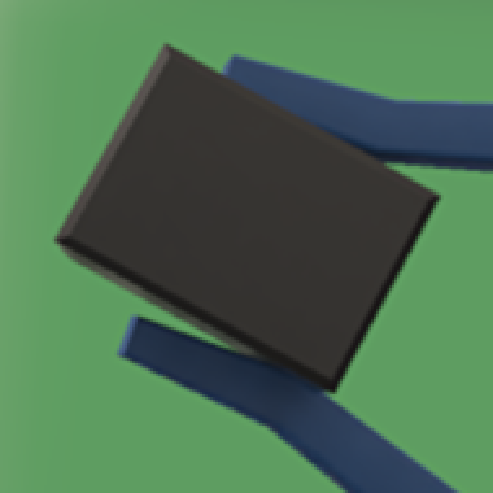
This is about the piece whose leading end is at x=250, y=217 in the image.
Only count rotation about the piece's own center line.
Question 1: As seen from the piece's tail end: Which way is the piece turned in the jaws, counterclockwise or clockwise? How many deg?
9° counterclockwise
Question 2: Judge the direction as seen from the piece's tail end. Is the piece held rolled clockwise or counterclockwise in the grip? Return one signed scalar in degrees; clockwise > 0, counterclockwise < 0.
-9
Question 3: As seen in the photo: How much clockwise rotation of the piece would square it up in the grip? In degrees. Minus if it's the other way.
-9
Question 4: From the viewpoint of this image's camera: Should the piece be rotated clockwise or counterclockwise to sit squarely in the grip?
Counterclockwise
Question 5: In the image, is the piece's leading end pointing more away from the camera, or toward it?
Toward
